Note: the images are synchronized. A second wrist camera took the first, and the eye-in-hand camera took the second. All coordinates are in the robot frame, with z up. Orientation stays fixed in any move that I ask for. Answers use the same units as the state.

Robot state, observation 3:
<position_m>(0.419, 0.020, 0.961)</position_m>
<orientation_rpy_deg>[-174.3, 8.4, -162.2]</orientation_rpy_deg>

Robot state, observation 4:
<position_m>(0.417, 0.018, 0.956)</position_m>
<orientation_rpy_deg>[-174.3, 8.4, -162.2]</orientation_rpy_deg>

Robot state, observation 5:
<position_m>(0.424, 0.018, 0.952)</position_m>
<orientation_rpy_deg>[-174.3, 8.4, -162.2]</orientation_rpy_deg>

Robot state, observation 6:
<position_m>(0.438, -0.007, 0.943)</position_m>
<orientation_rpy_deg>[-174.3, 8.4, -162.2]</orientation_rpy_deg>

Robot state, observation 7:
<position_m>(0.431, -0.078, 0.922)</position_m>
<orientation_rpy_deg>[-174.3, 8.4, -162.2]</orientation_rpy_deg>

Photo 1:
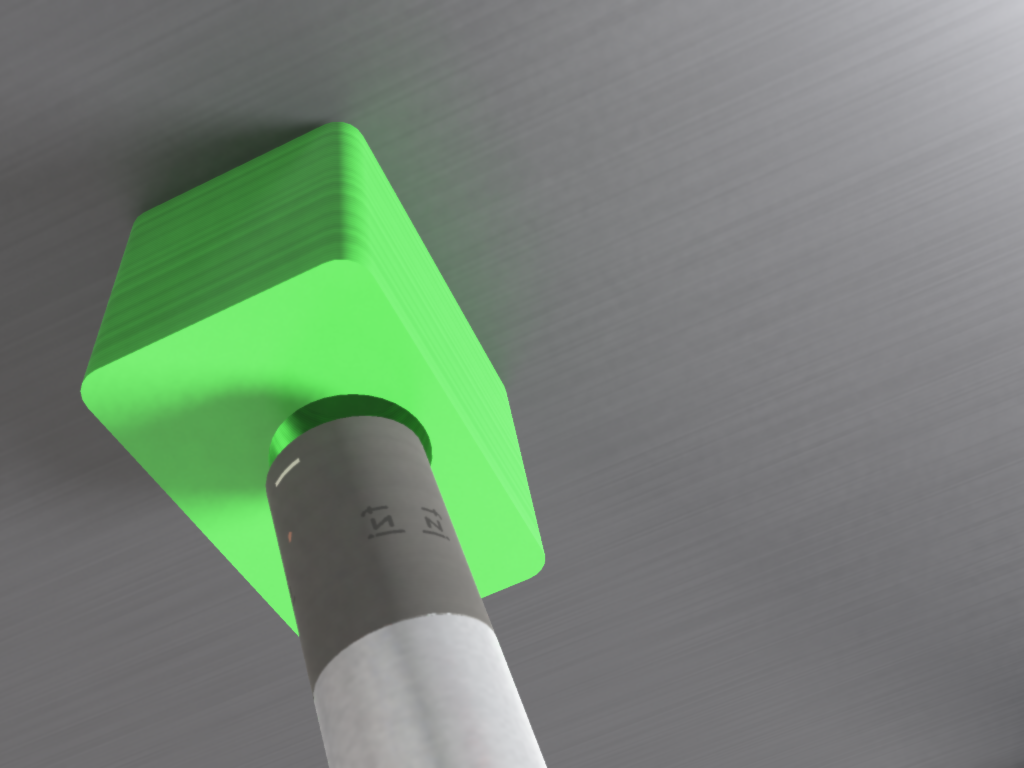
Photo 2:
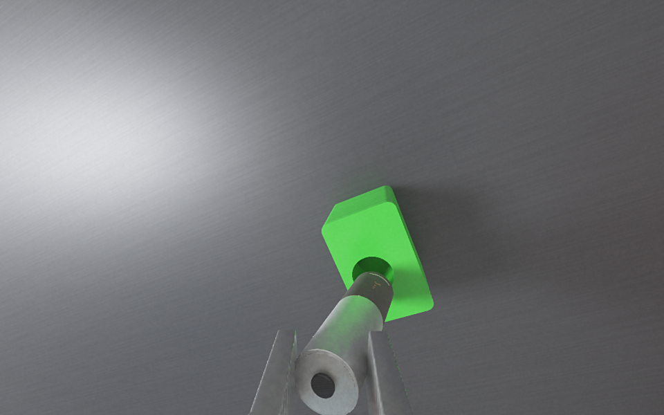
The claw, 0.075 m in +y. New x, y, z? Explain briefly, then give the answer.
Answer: Now at (0.431, -0.078, 0.922)
Move by (0.000, 0.075, 0.000)
x: 0.431 + 0.000 = 0.431
y: -0.078 + 0.075 = -0.003
z: 0.922 + 0.000 = 0.922
Final answer: (0.431, -0.003, 0.922)
